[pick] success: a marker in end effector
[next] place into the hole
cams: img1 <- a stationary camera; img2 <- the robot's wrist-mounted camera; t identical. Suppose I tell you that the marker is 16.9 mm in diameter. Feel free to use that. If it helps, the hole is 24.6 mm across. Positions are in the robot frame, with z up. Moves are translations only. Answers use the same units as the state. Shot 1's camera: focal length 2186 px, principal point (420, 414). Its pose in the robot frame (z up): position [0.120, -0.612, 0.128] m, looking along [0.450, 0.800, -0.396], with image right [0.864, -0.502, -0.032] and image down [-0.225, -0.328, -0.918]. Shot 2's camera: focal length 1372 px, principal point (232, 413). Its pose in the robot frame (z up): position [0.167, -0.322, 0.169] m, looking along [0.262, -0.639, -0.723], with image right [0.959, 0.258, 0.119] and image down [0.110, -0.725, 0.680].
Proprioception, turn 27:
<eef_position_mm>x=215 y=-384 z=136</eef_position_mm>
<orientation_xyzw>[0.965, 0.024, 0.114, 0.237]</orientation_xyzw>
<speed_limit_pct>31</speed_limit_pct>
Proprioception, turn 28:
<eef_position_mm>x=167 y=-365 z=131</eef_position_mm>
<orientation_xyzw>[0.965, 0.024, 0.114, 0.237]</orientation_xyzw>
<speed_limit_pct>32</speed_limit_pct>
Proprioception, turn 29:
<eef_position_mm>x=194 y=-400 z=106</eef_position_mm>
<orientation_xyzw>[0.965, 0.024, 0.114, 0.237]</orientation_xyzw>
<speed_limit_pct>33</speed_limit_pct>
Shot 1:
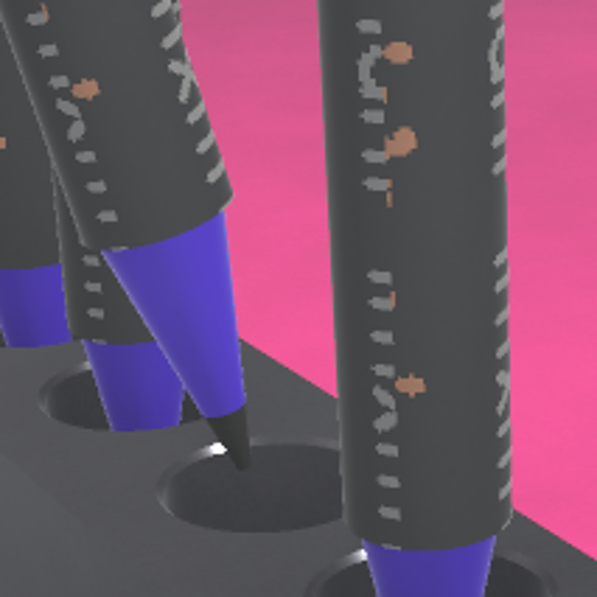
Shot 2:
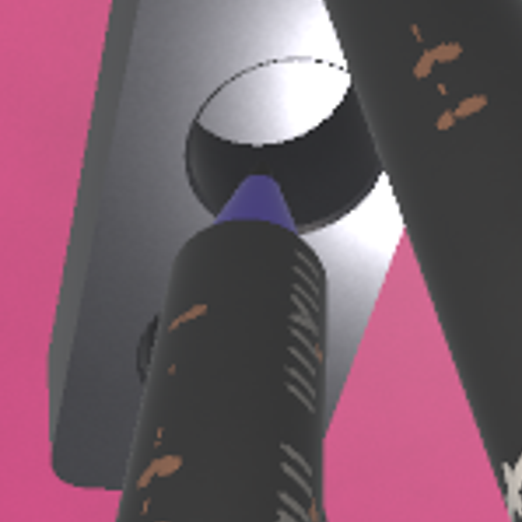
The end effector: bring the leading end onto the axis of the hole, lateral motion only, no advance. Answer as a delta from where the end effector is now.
x=4 y=1 z=0

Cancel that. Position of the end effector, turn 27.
x=215 y=-384 z=136
